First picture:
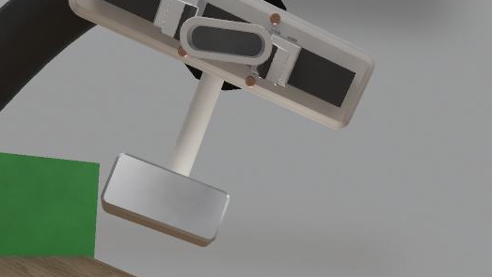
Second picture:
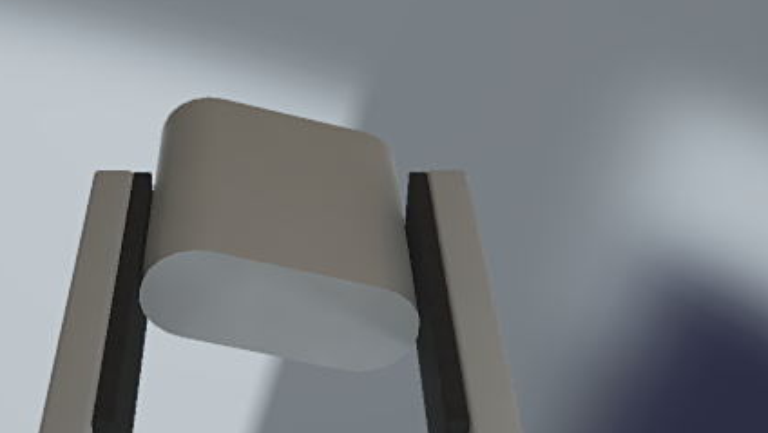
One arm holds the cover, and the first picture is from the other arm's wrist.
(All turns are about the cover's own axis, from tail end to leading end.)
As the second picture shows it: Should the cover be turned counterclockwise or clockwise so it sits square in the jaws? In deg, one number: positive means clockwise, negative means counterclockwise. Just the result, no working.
-17
